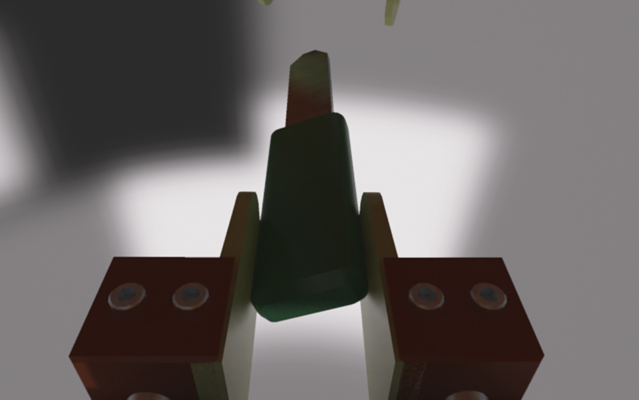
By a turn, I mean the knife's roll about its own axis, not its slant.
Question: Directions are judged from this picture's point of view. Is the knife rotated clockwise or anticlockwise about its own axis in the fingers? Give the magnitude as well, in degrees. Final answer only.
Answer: anticlockwise, 20 degrees
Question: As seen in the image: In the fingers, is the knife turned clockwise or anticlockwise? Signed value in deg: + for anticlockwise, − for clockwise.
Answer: 20
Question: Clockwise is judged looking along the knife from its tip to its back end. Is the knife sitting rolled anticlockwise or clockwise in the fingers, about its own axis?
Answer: clockwise
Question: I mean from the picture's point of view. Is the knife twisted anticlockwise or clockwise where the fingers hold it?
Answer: anticlockwise
